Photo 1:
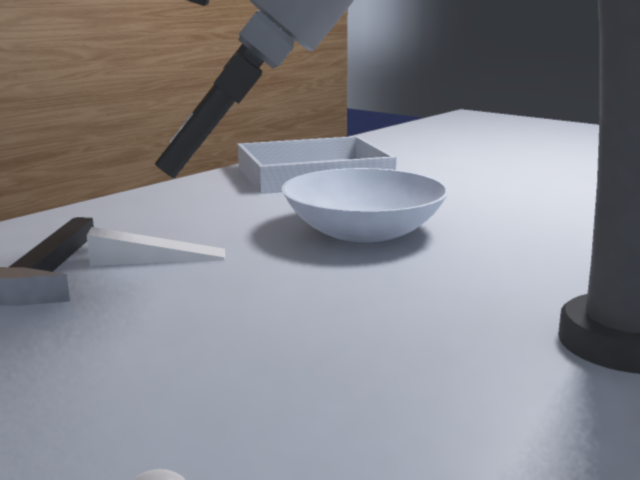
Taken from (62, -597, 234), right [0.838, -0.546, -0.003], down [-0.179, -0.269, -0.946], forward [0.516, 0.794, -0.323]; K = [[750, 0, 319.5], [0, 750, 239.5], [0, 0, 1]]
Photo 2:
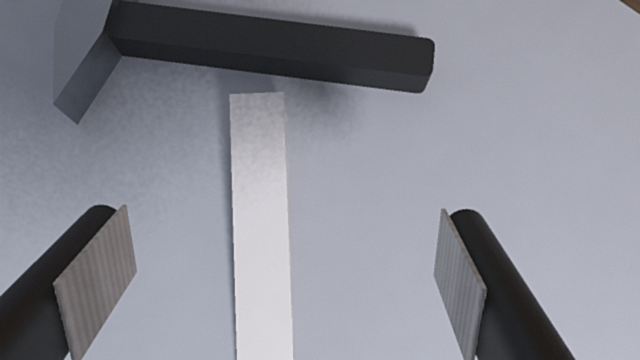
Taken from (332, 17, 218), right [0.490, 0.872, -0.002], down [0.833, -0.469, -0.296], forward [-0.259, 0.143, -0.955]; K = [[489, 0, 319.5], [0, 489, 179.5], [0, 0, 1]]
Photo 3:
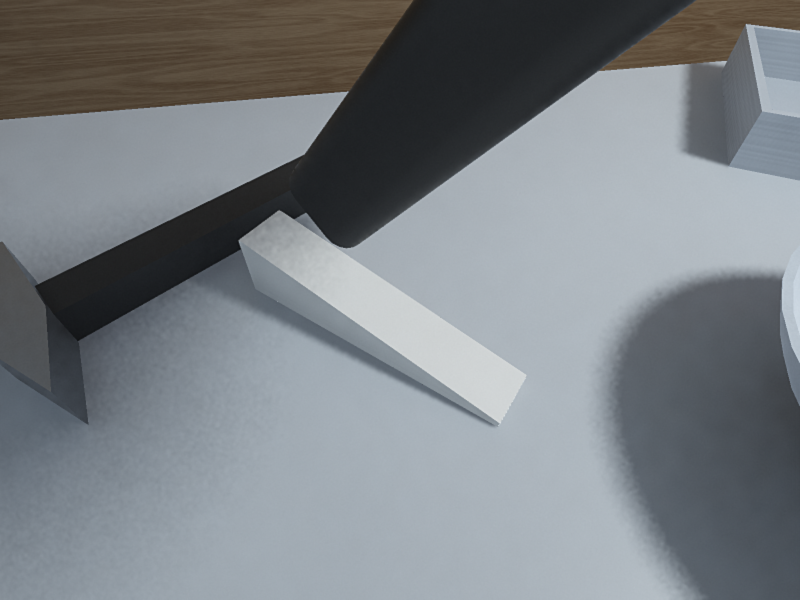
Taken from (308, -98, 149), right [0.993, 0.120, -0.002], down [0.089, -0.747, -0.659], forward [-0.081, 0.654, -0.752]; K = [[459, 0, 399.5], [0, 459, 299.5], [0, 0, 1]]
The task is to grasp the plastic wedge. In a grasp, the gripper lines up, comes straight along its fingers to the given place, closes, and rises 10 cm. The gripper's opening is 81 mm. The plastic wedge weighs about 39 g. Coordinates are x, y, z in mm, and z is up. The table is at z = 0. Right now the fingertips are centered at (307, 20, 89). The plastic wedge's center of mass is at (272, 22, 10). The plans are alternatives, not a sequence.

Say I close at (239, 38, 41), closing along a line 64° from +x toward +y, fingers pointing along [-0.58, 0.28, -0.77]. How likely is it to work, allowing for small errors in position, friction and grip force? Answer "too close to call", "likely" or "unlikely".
unlikely

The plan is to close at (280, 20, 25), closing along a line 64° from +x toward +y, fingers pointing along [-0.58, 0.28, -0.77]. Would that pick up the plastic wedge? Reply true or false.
false

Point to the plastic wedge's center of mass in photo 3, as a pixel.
(346, 298)

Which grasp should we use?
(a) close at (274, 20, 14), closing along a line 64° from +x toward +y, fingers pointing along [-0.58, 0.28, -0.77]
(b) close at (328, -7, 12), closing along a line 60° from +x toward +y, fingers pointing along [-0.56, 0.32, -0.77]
(a)

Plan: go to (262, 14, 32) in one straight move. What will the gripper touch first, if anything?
Nothing

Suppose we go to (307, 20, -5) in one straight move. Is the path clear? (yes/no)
no

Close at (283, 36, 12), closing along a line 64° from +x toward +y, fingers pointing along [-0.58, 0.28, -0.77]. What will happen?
It's held firmly, and lifts cleanly.

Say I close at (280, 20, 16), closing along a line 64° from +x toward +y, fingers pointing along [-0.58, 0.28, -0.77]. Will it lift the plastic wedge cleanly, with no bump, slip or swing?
Yes.

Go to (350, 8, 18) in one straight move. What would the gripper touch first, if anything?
Nothing

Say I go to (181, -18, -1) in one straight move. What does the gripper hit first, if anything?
The plastic wedge

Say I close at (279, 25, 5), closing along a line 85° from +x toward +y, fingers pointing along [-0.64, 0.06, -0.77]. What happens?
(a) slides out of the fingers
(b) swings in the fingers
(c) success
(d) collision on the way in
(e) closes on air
d

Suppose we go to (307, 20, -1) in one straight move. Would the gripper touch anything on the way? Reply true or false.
true
